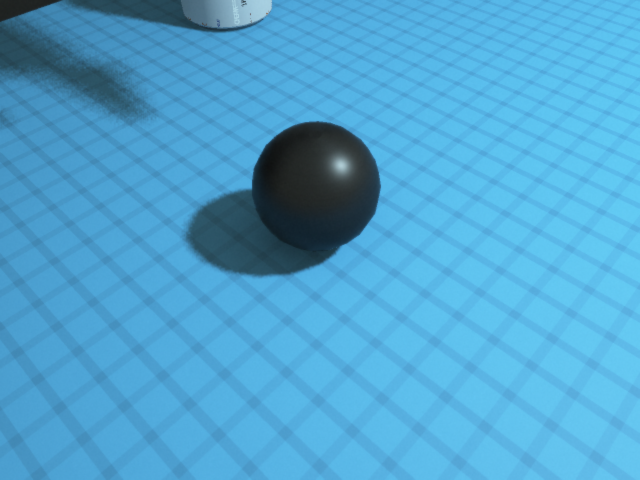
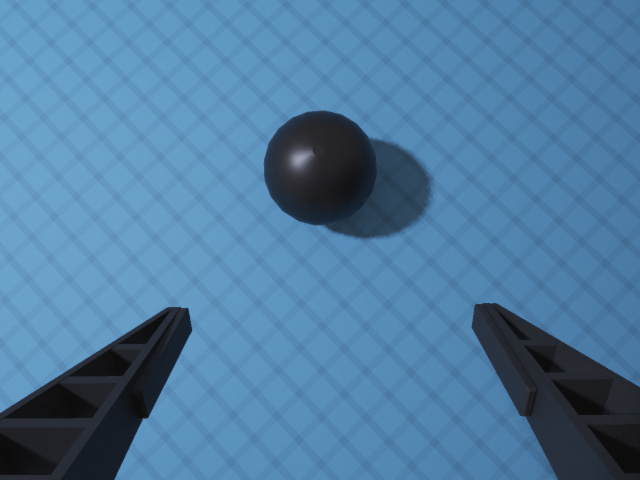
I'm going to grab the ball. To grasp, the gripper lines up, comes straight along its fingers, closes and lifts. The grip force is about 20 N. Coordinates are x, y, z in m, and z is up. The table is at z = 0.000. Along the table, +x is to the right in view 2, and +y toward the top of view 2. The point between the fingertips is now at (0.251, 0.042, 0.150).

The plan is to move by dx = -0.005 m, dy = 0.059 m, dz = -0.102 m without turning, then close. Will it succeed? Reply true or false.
false

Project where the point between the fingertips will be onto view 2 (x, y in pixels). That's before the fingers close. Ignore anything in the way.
(319, 184)

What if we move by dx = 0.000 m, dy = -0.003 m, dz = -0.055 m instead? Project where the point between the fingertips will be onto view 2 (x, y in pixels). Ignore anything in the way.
(330, 314)
